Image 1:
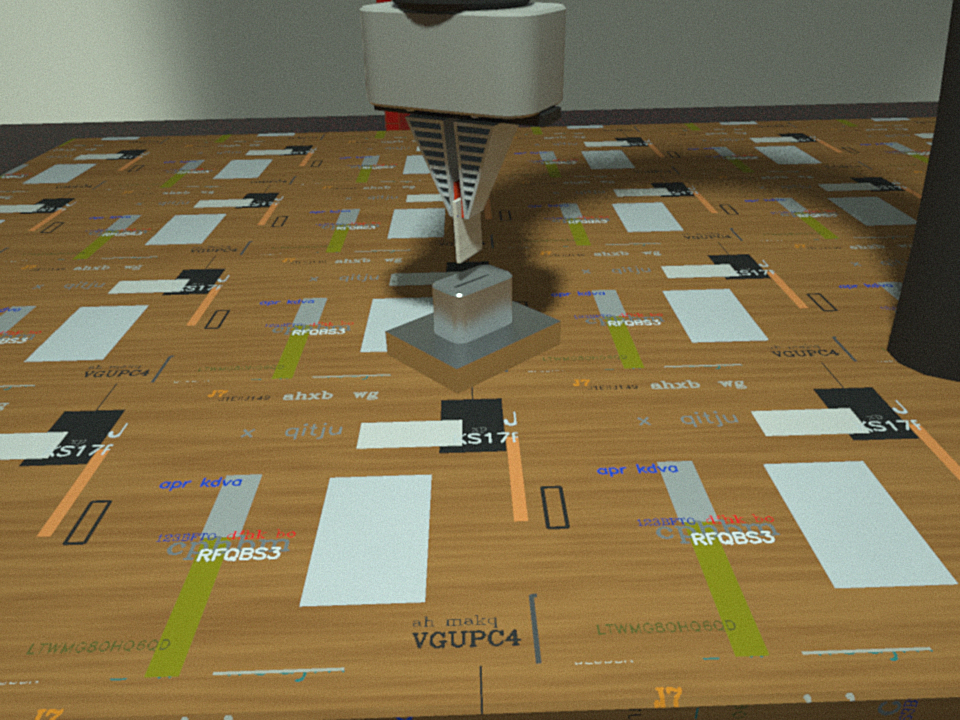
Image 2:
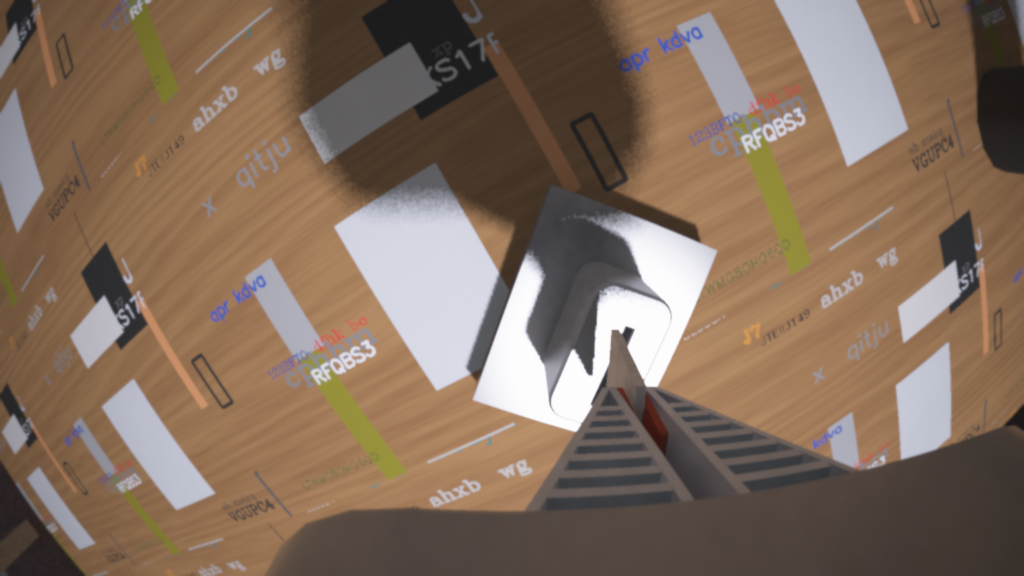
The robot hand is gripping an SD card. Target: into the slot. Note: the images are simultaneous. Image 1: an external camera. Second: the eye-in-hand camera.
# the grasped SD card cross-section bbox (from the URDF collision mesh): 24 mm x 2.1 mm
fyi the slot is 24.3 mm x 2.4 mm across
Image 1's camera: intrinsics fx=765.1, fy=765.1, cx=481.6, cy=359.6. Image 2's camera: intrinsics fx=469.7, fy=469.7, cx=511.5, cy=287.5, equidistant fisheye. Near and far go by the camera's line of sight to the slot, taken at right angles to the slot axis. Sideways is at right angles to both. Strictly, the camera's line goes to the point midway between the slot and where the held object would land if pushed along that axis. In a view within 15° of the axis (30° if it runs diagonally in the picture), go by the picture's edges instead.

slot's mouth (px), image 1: (471, 280)
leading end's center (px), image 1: (469, 255)
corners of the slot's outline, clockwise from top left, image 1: (453, 286), (487, 273), (490, 274), (456, 287)
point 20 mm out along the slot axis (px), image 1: (470, 244)
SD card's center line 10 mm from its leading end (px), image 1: (468, 237)
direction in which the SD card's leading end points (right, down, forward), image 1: [0.05, 0.89, 0.45]
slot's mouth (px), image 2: (612, 368)
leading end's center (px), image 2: (611, 374)
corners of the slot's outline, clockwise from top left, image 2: (626, 327), (634, 329), (598, 406), (591, 404)
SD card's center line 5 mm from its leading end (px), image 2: (614, 383)
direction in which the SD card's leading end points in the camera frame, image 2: [0.06, -0.23, 0.97]
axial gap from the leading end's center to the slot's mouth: 11.9 mm
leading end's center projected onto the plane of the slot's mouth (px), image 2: (603, 356)
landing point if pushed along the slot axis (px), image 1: (470, 276)

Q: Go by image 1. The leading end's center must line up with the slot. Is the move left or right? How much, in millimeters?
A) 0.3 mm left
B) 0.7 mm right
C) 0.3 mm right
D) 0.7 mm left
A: B

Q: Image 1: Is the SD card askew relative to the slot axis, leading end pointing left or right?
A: right

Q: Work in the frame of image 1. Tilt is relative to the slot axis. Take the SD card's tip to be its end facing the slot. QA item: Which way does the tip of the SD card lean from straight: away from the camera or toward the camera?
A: The tip leans 2° toward the camera.

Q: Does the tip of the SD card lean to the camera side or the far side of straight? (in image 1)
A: It leans to the camera side, by 2°.

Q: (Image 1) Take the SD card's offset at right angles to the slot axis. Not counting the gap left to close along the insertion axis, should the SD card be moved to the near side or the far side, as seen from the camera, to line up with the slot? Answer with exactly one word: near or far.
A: near

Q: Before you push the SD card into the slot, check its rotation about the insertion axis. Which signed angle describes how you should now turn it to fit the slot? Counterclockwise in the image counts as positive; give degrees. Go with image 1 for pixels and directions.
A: -19°

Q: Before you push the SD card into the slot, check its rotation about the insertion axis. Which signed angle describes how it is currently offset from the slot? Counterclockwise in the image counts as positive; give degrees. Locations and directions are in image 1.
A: +19°

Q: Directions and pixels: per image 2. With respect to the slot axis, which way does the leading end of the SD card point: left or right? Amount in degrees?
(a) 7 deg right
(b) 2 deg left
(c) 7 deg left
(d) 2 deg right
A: d
